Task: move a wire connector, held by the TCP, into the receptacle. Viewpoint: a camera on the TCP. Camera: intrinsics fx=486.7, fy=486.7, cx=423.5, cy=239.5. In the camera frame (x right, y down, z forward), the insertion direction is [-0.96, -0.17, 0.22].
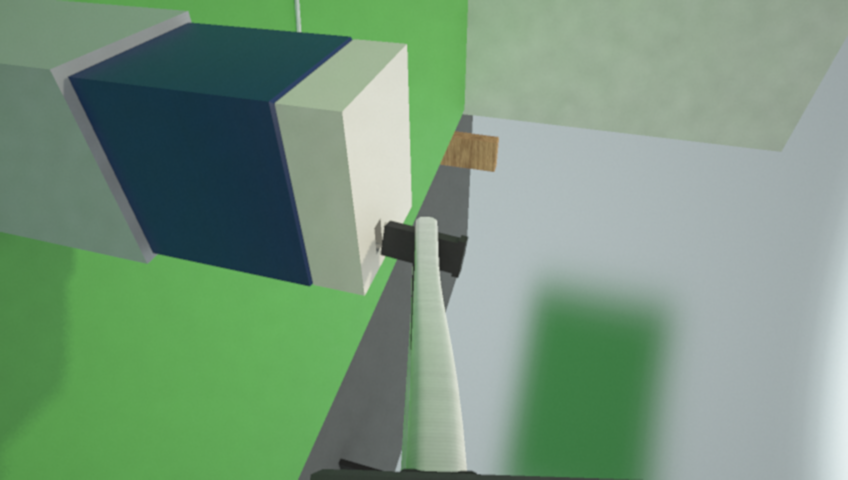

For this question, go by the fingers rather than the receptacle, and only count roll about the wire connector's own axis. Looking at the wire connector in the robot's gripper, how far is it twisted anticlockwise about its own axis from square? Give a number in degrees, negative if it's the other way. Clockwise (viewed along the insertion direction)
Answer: -18.9
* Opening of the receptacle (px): x=378, y=236
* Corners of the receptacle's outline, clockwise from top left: x=380, y=217, x=382, y=243, x=376, y=254, x=374, y=228
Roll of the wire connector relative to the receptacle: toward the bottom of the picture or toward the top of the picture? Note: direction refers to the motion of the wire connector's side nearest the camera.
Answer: Up
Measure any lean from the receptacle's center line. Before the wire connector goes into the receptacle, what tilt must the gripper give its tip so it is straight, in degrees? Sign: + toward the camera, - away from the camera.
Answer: -3.3°
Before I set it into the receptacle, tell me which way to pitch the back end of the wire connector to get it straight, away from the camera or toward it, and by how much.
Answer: Toward the camera by 3.3°
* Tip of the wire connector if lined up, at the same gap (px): x=384, y=237
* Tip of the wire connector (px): x=384, y=237
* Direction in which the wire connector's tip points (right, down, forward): [-0.96, -0.24, 0.16]
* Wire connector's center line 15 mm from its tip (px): x=436, y=250
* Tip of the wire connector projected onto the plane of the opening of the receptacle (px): x=378, y=236
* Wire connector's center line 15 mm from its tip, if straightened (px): x=436, y=246
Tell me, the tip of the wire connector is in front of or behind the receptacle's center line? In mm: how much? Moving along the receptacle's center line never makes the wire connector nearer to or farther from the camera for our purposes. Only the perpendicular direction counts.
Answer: 0.1 mm in front
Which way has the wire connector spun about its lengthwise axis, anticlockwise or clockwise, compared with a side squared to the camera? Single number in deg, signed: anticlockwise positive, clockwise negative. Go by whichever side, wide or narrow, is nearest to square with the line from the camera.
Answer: 23.6
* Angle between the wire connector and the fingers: 73.8 deg
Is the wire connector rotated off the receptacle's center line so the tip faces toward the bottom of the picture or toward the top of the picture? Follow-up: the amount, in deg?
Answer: 3.8 deg up
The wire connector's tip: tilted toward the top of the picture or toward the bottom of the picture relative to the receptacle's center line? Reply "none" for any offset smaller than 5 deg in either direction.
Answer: none
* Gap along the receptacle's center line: 1.8 mm
